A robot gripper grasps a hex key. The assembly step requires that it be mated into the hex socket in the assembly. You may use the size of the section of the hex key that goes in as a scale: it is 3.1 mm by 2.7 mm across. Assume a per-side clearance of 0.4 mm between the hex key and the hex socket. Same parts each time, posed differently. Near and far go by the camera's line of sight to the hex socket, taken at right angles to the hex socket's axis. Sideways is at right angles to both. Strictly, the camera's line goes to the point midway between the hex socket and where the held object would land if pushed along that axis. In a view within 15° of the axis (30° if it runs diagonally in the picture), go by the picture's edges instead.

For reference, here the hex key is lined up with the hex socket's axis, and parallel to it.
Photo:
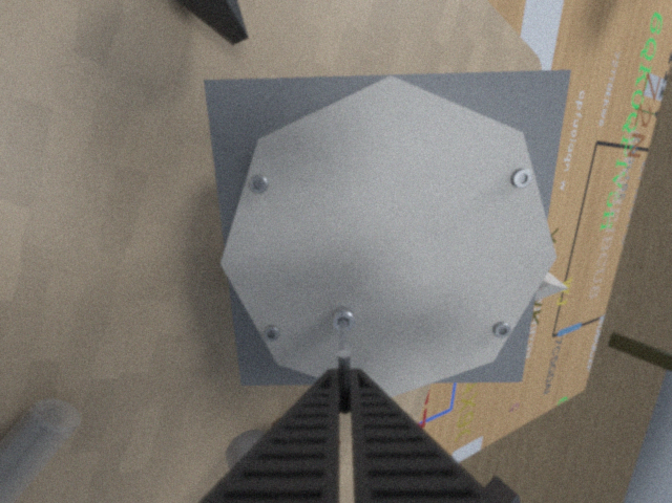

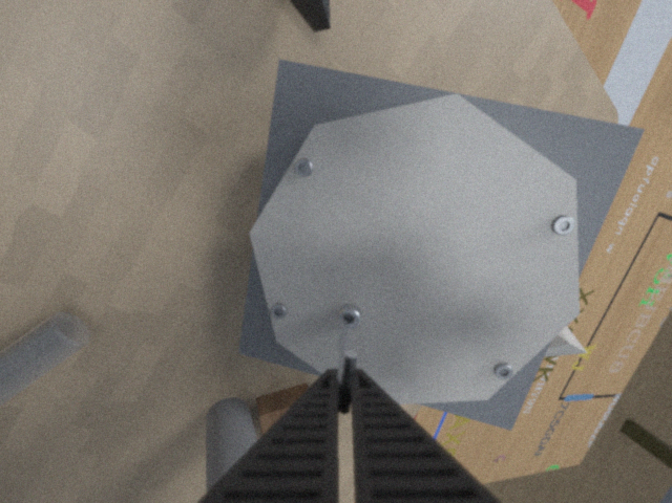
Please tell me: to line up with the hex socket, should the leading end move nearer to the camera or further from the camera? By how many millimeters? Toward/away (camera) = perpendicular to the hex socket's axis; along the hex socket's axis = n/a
1 mm nearer
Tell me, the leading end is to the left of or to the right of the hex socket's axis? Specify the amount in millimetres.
1 mm left
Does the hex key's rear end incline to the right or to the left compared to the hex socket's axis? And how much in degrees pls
8.8° right
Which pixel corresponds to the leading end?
(343, 322)
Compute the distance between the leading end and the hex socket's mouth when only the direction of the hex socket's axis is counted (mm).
2

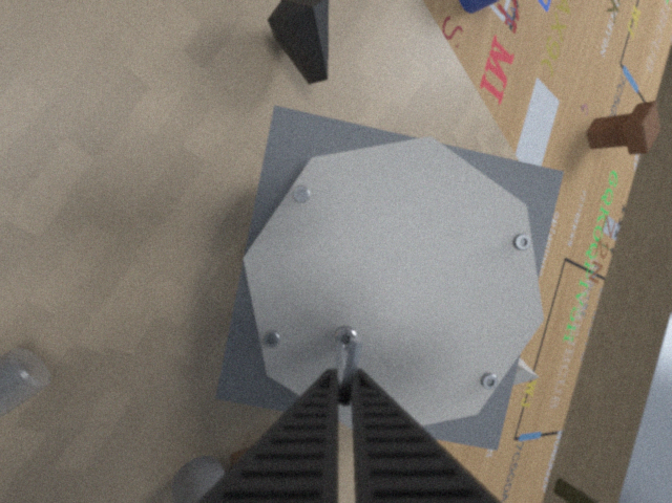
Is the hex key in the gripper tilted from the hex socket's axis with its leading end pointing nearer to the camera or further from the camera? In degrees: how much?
0.3° further
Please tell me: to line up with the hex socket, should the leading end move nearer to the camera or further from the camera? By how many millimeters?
0 mm
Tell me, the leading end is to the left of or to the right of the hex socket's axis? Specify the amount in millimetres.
3 mm left
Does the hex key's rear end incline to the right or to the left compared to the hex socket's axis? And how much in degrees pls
0.7° left
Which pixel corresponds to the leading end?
(338, 343)
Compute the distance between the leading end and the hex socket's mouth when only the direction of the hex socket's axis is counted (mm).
2

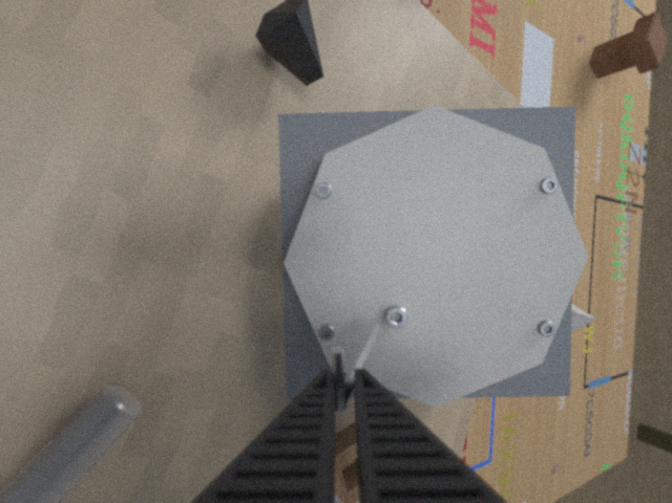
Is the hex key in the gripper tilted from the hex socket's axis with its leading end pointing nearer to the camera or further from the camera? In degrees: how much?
1.6° nearer
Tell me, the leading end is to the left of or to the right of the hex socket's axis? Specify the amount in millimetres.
8 mm left
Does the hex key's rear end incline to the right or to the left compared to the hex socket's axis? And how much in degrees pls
21.9° left
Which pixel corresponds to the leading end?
(377, 327)
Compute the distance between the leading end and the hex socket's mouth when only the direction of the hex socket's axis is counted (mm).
9
